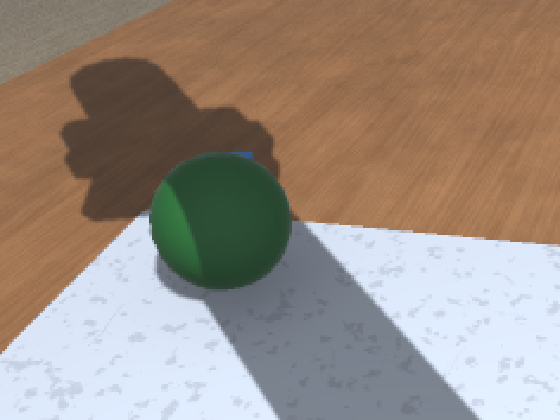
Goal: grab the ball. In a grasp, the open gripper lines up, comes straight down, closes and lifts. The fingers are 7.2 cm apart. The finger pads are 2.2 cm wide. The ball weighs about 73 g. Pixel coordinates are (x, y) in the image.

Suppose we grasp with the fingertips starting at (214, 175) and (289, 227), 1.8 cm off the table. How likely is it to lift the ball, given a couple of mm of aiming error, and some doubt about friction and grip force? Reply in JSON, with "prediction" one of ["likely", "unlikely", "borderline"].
{"prediction": "unlikely"}
